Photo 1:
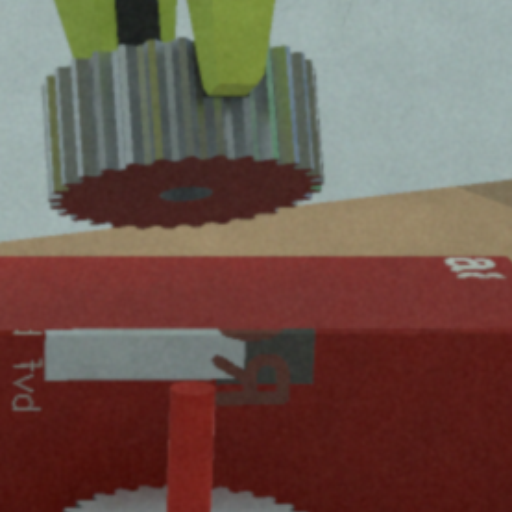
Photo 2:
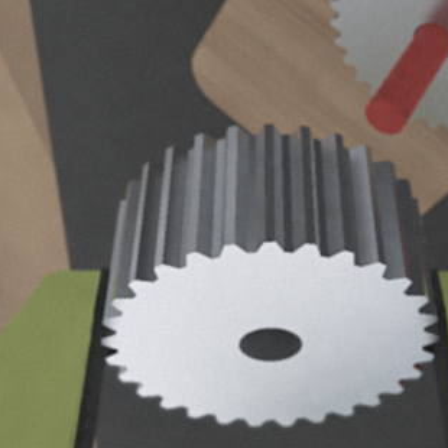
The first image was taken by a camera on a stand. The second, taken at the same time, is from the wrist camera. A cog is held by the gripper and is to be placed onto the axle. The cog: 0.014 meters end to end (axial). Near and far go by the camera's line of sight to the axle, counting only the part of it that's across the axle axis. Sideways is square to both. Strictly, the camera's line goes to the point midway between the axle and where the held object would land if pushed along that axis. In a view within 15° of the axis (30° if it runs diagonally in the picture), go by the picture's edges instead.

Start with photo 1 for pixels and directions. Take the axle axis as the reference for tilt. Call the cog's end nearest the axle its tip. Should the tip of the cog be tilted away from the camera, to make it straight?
Yes

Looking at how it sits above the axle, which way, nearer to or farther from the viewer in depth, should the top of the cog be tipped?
Toward the viewer

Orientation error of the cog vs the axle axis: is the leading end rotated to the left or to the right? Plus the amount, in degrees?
Right, 6°

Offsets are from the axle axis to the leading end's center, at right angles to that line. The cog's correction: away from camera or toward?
Away from the camera.

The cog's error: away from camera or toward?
Toward the camera.

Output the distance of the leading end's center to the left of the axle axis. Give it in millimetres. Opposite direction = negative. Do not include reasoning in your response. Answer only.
1.6

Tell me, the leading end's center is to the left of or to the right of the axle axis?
Left
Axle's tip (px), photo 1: (193,388)
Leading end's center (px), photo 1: (186,194)
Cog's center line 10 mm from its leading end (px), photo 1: (180,114)
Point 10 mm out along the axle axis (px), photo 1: (195,310)
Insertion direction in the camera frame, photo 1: [-0.03, 0.96, 0.28]
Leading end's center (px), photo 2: (269,227)
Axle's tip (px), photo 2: (384,117)
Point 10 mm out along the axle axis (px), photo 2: (352,166)
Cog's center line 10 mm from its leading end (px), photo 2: (270,306)
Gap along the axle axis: 25.6 mm
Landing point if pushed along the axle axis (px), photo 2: (363,93)
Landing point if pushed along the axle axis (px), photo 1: (179,397)
